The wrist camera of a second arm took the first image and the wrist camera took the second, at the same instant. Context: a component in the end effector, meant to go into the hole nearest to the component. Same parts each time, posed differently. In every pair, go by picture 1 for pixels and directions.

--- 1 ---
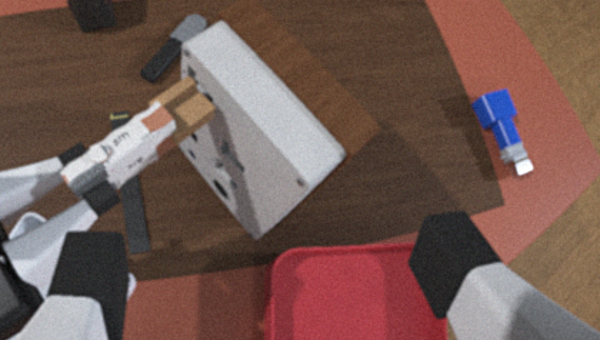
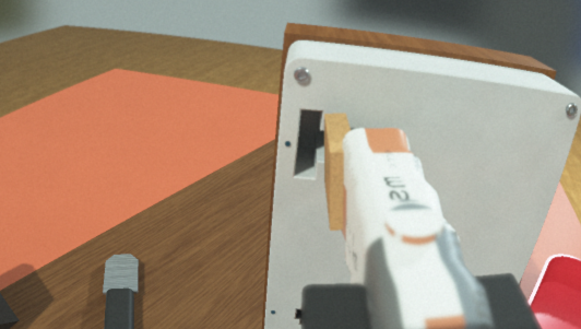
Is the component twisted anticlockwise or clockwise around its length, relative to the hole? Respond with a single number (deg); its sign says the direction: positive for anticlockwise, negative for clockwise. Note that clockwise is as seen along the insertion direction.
7
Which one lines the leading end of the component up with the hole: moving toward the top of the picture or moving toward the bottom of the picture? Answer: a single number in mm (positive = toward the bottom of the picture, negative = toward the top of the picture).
-6.6
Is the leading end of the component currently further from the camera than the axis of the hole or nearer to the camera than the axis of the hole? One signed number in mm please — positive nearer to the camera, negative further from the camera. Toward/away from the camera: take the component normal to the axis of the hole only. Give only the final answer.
6.1
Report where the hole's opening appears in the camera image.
(199, 88)

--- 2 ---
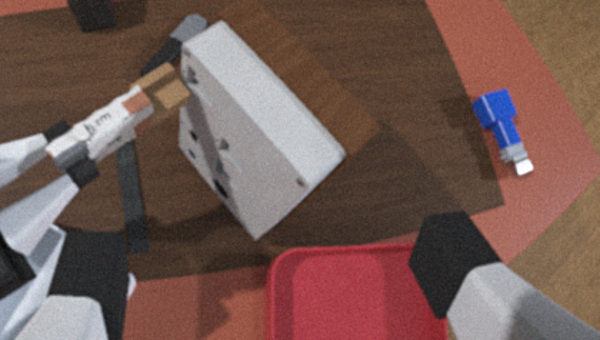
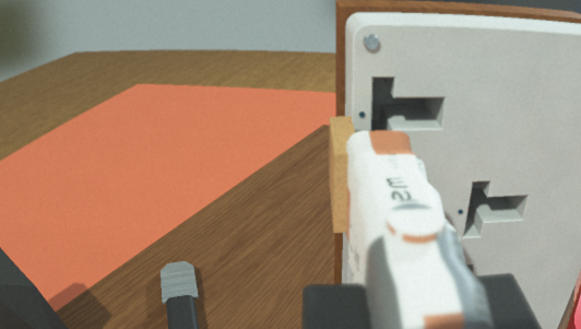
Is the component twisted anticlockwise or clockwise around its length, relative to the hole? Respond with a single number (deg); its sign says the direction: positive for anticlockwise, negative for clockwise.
0
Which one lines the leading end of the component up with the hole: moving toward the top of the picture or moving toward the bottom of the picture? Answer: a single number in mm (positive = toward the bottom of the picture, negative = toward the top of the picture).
9.0
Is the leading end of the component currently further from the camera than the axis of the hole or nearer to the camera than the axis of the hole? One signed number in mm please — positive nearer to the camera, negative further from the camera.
-15.4
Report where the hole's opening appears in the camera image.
(199, 88)

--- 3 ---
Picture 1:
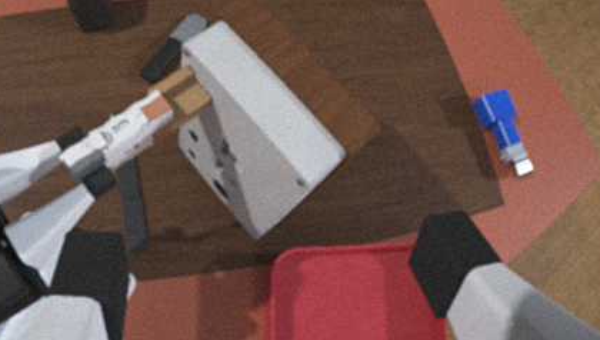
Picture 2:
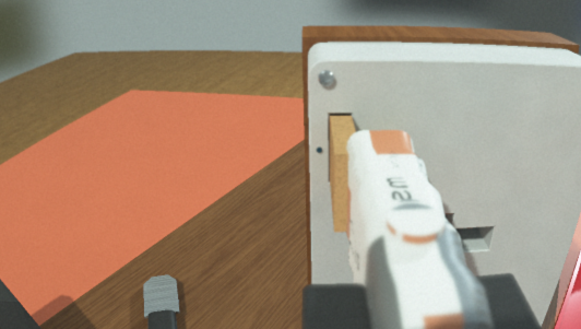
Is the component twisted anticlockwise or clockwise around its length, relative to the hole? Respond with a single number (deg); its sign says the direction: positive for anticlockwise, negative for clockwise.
0
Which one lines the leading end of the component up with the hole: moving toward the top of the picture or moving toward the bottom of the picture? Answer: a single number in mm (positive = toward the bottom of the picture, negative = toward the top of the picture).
0.0
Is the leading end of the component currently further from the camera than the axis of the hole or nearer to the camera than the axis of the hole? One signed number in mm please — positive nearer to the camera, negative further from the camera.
0.0
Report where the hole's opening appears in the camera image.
(199, 88)

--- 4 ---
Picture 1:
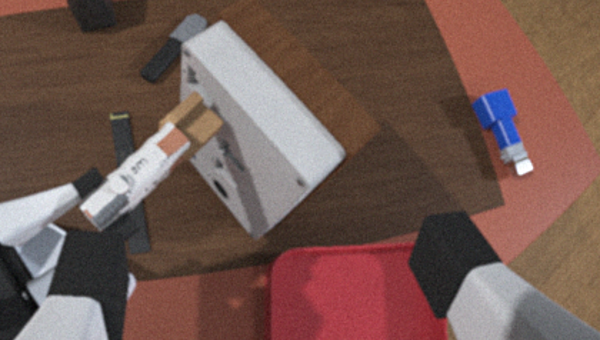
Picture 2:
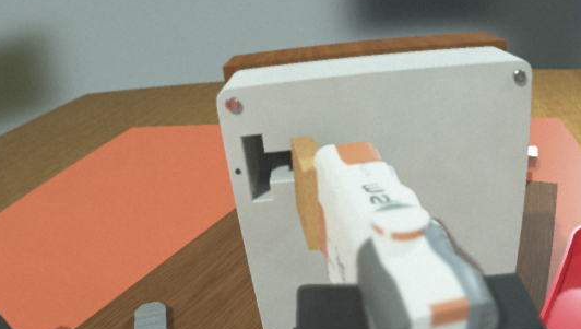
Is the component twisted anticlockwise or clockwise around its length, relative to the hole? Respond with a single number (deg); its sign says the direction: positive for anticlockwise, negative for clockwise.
-3
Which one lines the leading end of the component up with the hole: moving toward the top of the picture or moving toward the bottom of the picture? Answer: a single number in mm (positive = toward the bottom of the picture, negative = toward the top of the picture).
-14.9
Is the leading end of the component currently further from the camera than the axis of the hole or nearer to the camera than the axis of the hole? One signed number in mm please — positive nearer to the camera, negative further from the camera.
6.2
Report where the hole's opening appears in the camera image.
(199, 88)

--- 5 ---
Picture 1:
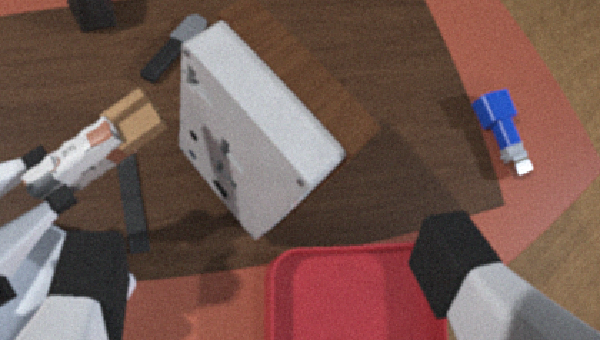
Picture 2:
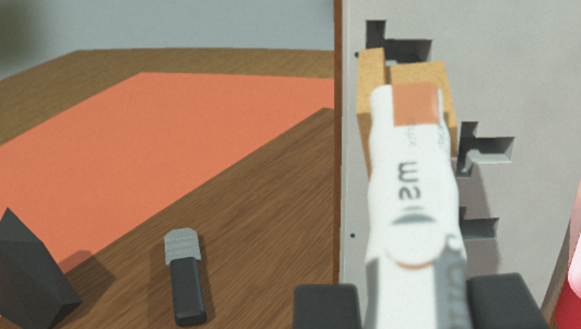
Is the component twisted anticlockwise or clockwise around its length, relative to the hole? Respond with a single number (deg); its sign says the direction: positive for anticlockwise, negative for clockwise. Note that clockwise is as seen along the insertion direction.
10
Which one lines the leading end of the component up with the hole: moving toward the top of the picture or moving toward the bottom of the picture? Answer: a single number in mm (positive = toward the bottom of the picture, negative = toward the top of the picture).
3.5
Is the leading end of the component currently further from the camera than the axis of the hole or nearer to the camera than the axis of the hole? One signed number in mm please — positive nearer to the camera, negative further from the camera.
-2.2
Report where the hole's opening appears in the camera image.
(199, 88)

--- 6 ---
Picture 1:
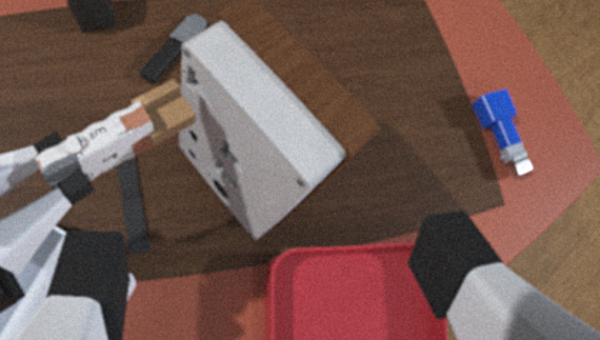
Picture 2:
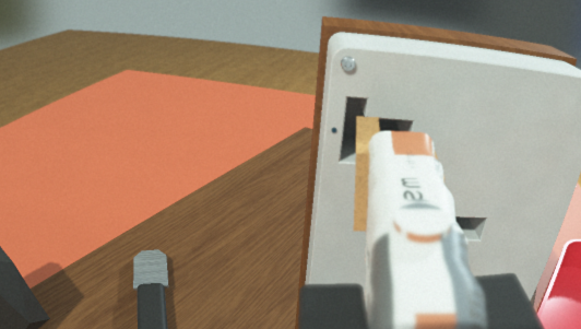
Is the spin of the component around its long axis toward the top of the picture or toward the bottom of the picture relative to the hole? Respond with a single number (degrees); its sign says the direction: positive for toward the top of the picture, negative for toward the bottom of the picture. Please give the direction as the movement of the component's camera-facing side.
5
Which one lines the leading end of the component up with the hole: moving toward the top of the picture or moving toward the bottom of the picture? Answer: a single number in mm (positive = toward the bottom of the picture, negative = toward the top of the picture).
-3.2
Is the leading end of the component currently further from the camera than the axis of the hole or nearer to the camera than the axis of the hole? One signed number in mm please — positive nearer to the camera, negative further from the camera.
0.7
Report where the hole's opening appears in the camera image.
(199, 88)
